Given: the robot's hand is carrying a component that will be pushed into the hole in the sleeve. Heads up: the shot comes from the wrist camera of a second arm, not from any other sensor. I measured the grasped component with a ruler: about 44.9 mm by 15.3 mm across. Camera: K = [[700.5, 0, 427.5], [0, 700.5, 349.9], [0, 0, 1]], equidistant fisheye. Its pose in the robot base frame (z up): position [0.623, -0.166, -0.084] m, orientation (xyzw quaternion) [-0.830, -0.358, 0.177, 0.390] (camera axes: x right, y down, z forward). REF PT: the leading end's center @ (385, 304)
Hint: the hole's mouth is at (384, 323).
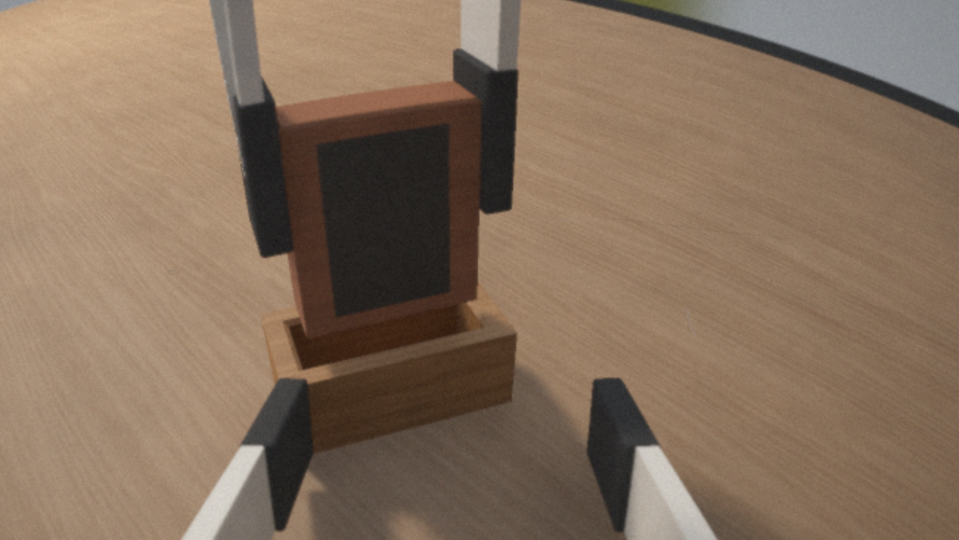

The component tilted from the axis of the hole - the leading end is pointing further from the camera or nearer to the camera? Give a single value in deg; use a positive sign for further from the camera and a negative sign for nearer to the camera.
0
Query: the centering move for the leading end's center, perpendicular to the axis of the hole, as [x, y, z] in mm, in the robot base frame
[-1.9, 0.8, 0.0]
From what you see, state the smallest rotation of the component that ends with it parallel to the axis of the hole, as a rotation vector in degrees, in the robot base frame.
[0, 0, 0]
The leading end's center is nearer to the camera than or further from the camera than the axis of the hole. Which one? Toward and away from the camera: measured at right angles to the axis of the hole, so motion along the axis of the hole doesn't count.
Nearer
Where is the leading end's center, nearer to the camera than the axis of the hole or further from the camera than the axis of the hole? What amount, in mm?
2 mm nearer
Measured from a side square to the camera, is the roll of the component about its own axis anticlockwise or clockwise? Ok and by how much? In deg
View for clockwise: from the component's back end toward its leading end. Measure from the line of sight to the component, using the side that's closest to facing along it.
15 degrees anticlockwise
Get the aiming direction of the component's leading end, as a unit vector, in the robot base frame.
[0.01, 0.00, -1.00]
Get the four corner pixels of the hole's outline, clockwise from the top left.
(287, 322), (457, 285), (484, 324), (302, 367)
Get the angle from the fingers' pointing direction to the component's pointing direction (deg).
0
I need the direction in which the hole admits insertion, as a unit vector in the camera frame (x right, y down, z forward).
[0.01, 0.77, 0.63]
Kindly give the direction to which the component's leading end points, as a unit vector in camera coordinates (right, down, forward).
[0.02, 0.77, 0.63]
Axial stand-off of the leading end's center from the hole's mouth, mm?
8 mm
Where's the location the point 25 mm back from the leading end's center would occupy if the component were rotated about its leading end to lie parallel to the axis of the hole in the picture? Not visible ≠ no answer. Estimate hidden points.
(380, 219)
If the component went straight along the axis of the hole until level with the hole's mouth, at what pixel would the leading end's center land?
(387, 327)
